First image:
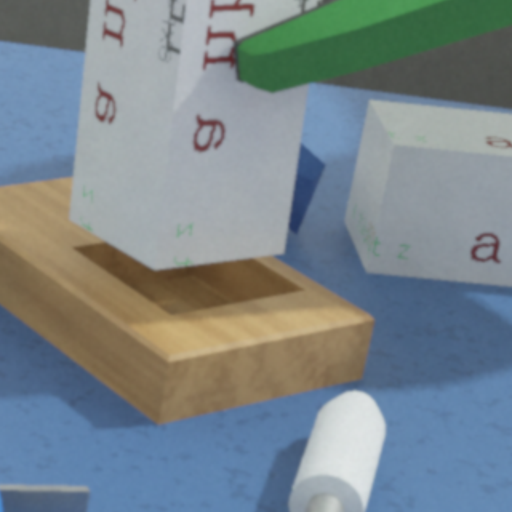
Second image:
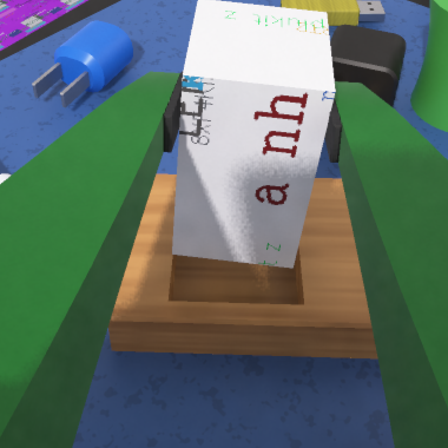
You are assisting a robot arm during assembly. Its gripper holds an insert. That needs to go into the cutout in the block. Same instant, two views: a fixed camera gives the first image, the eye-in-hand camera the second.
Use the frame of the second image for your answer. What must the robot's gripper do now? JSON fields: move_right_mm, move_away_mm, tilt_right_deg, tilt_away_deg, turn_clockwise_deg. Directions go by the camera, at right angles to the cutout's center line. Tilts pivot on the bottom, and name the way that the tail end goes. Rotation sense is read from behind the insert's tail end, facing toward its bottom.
{"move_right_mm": 0.5, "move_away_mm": -4.9, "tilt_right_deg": -4, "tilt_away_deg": 1, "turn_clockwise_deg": -3}
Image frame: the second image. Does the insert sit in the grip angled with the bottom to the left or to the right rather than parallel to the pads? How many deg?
Left, 4°
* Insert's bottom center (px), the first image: [174, 236]
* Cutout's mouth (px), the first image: [187, 268]
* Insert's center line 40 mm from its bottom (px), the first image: [199, 36]
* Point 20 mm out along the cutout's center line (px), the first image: [202, 175]
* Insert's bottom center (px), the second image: [235, 214]
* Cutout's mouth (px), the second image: [236, 248]
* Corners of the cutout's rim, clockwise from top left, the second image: [178, 200], [294, 203], [304, 304], [168, 300]
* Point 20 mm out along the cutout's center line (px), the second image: [238, 196]
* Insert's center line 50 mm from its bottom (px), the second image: [257, 65]
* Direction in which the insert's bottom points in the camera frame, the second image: [-0.08, 0.80, 0.60]
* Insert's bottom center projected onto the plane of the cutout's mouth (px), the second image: [235, 234]
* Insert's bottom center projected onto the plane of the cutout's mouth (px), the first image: [169, 272]
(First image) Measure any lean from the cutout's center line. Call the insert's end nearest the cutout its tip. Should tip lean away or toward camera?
away
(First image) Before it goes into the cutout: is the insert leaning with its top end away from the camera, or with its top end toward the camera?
away
